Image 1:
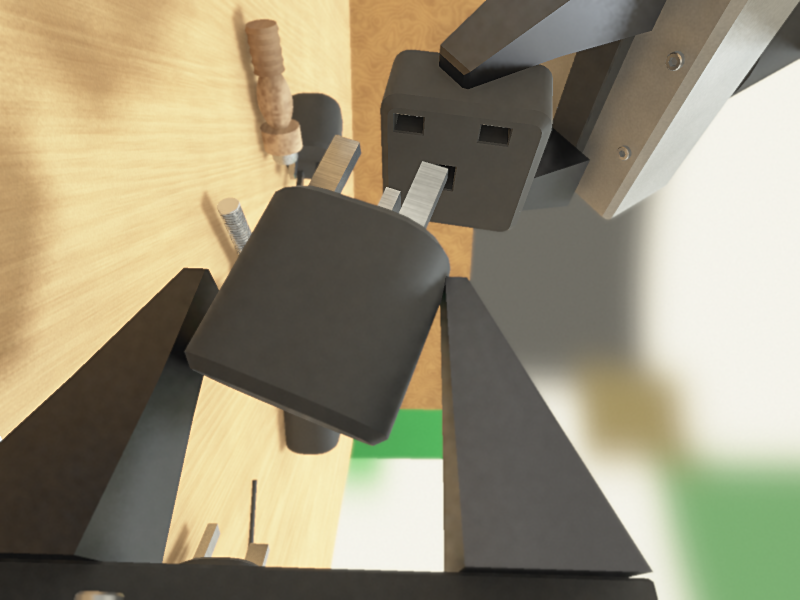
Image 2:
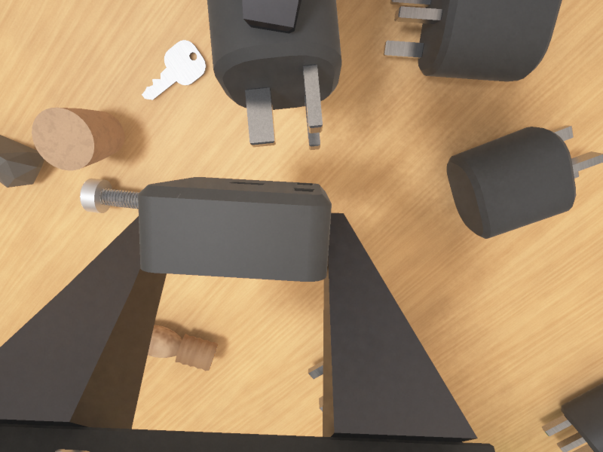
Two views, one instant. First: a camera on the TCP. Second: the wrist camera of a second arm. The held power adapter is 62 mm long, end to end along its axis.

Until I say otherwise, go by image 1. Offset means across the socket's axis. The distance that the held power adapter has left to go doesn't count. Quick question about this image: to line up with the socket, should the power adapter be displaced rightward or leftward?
It should be displaced rightward.

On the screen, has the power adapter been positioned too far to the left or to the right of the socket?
It has been positioned too far to the left.

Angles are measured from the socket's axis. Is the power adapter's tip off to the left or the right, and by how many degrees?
The right, 11°

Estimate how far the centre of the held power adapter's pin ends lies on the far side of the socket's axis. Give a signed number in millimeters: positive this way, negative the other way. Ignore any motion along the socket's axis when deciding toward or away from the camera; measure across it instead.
-1

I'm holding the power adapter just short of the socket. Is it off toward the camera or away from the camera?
It's off toward the camera.

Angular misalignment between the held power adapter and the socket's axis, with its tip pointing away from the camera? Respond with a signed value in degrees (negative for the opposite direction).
-10

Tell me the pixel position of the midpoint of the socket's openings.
(447, 158)

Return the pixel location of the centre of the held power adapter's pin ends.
(393, 179)

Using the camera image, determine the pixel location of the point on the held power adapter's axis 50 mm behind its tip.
(310, 357)

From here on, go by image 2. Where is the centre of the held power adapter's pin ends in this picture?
(286, 142)

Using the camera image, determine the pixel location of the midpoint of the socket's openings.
(272, 184)

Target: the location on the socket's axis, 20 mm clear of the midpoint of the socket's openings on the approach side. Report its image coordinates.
(275, 114)

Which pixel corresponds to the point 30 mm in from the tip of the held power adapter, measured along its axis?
(277, 51)

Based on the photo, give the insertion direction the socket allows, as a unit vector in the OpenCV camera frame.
[-0.05, 0.98, 0.19]

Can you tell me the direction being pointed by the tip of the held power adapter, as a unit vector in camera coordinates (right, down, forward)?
[0.09, 1.00, -0.01]

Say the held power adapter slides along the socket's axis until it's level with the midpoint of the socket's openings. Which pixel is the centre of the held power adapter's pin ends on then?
(284, 182)

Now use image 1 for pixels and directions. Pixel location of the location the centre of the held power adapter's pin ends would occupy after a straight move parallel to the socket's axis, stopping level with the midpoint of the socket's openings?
(402, 144)
